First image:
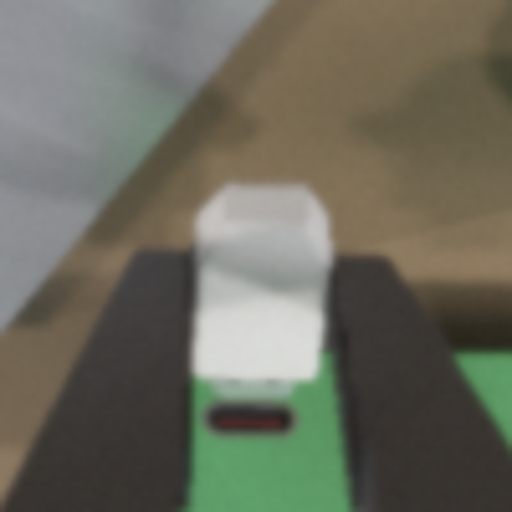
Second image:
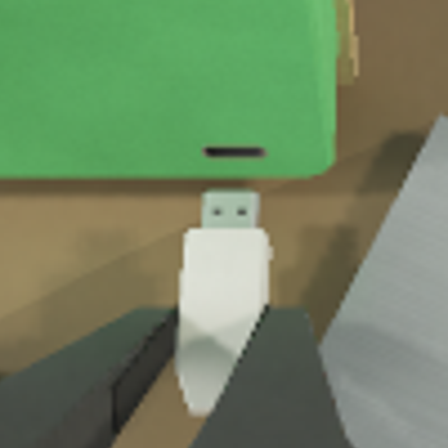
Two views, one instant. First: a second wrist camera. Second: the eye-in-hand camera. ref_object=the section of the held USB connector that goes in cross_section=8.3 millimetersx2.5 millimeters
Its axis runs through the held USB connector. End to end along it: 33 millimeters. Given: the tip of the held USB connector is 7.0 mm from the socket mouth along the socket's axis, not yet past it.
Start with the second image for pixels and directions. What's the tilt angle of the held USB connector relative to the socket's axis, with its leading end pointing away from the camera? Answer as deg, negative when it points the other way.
0
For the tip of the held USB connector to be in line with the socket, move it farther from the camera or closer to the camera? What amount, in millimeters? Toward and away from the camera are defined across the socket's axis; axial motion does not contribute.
0.0 mm
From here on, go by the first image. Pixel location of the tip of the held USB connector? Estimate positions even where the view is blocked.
(252, 386)
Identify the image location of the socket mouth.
(249, 419)
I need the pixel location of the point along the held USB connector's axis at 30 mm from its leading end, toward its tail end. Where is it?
(264, 224)
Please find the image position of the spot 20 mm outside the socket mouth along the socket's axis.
(257, 321)
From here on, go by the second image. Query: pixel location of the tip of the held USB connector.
(231, 194)
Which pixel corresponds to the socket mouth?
(234, 152)
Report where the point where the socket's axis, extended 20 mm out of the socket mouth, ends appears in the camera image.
(226, 274)
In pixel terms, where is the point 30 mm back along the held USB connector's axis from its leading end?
(218, 388)
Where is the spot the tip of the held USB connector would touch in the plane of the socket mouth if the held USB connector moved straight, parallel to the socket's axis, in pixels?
(234, 152)
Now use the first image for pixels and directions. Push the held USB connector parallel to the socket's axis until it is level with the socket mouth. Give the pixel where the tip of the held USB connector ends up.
(249, 418)
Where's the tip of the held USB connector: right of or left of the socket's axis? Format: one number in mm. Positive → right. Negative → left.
0.0
